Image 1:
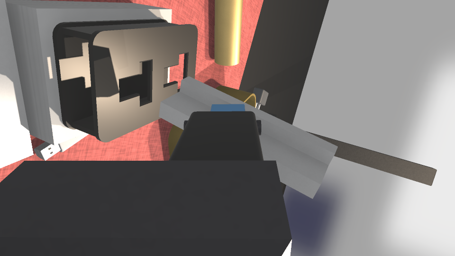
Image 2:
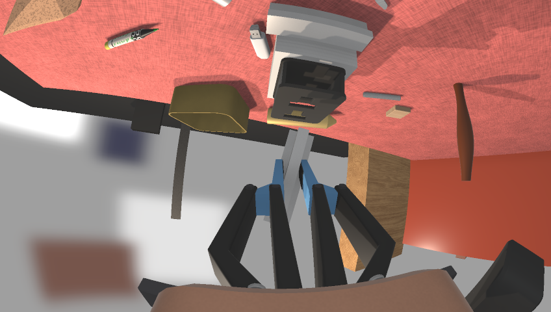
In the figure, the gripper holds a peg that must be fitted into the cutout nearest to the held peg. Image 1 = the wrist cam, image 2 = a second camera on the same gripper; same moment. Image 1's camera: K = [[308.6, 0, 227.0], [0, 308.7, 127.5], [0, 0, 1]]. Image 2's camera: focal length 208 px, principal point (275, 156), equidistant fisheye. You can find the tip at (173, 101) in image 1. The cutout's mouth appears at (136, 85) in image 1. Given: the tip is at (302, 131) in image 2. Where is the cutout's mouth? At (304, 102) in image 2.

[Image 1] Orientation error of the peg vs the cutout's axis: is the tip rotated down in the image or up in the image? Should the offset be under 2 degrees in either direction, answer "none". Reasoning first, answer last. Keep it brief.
Tip at (173, 101)
50 mm back along its center line: (260, 145)
If it were straight, that would be at (264, 128)
The difference has a component of 17.6 px down in the image
At about 2.19 px/mm, that's 17.6 / 2.19 = 8.0 mm
Its back end leans asin(8.0 / 50) = 9° that way, so its tip points up in the image
=> Up
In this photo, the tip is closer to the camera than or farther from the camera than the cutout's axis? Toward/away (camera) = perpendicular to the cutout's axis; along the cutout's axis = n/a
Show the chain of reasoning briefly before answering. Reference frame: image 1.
Image 1: tip at (173, 101), cutout at (136, 85)
Image 2: tip at (302, 131), cutout at (304, 102)
Let g be the gap along the axis, d the offset away from image 1's camera, and s the offset downward in image 1
s ≈ 2.5 mm
In image 1 it looks 19.2 mm out along the axis: 0.77 g + 0.64 d - 0.01 s = 19.2
In image 2 it looks 0.0 mm across the axis (right is positive): -0.58 d - 0.81 s = 0.0
Solving: g = 27.9 mm, d = -3.5 mm
=> Closer
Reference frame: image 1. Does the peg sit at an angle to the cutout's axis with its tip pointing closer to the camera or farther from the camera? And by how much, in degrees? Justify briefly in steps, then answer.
Tip at (173, 101)
50 mm back along its center line: (260, 145)
If it were straight, that would be at (264, 128)
The difference has a component of 2.8 px farther from the camera
At about 0.6 px/mm, that's 2.8 / 0.6 = 4.7 mm
Its back end leans asin(4.7 / 50) = 5° that way, so its tip points closer to the camera
=> Closer, 5 degrees
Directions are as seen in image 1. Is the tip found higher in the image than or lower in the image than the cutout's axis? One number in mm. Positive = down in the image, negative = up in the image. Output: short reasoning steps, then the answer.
Tip at (173, 101), cutout at (136, 85)
Gap along the axis ≈ 27.9 mm
Pushed straight in, it lands at (131, 88)
Its miss has a component of 4.5 px down in the image
Scale that way ≈ 1.82 px/mm
Offset = 4.5 / 1.82 = 2.5 mm
=> 2.5
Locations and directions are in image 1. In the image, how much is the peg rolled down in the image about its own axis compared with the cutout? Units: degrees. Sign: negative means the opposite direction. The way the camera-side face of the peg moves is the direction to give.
6
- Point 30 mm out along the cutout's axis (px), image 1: (181, 98)
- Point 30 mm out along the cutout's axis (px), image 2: (302, 135)
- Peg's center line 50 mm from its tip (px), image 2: (286, 189)
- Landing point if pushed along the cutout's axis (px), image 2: (304, 101)
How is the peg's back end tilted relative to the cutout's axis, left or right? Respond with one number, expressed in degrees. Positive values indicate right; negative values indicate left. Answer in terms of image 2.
-11
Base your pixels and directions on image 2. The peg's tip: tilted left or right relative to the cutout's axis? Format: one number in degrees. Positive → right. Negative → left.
11
